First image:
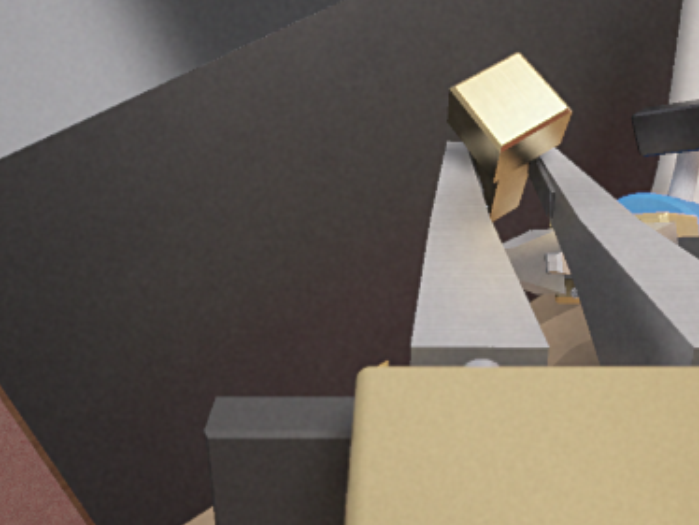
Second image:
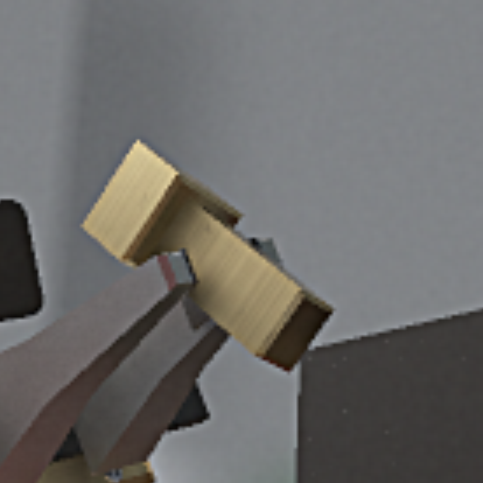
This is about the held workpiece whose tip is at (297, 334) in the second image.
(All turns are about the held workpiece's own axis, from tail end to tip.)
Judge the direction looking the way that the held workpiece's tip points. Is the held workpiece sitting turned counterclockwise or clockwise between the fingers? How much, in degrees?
counterclockwise, 31°
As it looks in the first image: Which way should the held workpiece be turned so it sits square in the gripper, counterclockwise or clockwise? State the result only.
clockwise
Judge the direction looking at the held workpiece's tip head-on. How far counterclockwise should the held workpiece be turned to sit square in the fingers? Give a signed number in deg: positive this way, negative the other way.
31
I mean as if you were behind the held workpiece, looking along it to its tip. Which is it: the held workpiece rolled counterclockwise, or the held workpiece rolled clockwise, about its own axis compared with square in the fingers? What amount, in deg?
counterclockwise, 31°
